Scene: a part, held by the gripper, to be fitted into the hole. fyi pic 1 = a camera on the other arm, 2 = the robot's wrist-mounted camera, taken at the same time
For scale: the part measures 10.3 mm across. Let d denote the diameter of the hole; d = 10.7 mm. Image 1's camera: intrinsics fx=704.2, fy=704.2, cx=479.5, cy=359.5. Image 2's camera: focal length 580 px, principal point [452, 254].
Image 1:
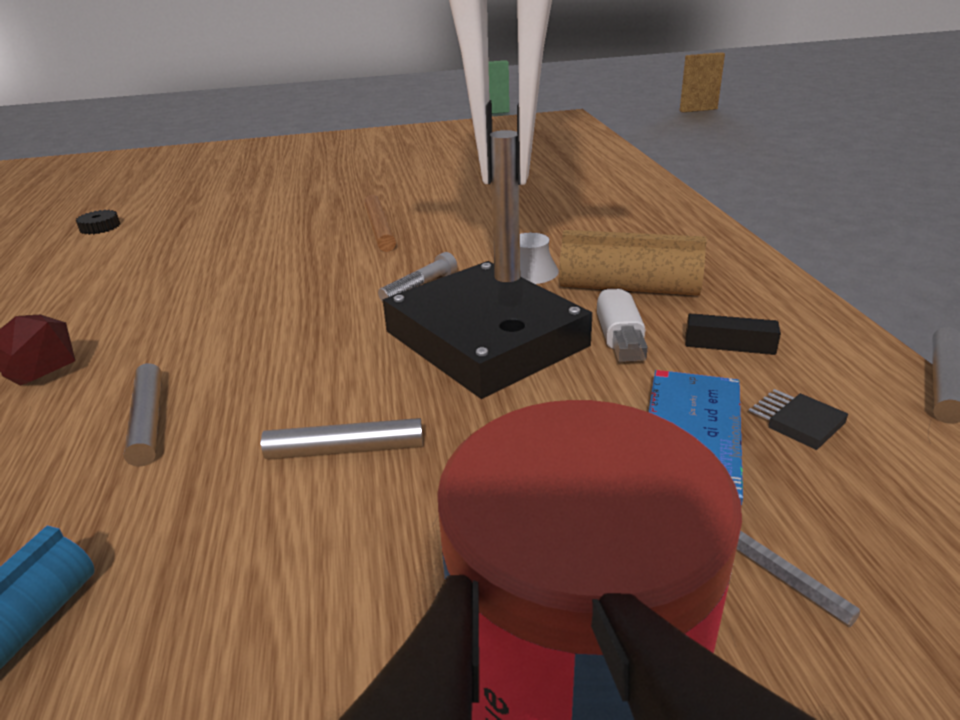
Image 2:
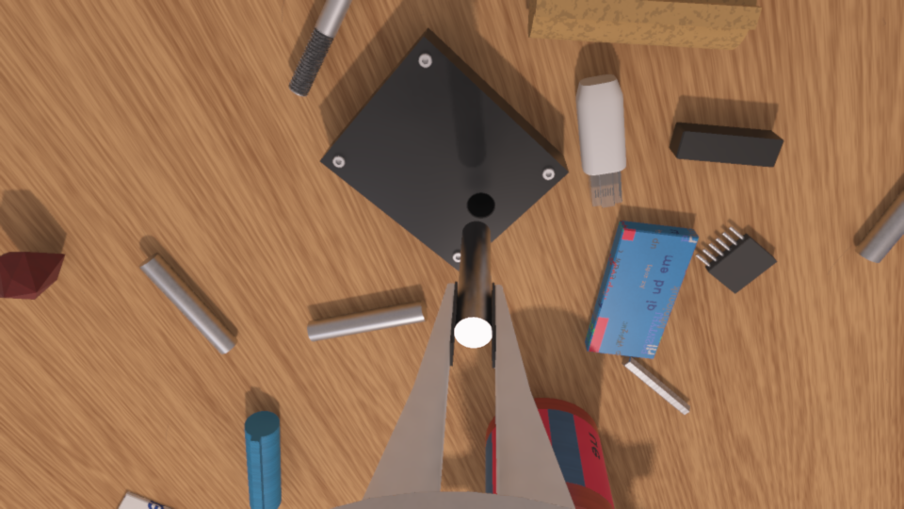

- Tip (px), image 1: [507, 276]
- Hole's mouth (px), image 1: [512, 325]
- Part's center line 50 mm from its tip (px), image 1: [504, 152]
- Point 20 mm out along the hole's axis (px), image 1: [511, 282]
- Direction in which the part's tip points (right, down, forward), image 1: [0.04, 0.84, 0.54]
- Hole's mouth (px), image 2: [480, 205]
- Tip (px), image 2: [476, 233]
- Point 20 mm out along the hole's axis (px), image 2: [480, 230]
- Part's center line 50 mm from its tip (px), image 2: [473, 318]
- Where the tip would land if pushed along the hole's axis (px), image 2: [477, 205]
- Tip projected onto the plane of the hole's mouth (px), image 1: [508, 325]

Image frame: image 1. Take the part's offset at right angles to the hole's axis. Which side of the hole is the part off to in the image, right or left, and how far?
Left, 1.5 mm

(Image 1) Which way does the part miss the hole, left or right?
left

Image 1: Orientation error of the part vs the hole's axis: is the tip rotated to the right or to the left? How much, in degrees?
0°

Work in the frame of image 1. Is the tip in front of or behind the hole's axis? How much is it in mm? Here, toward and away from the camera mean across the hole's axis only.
Behind, 0.1 mm
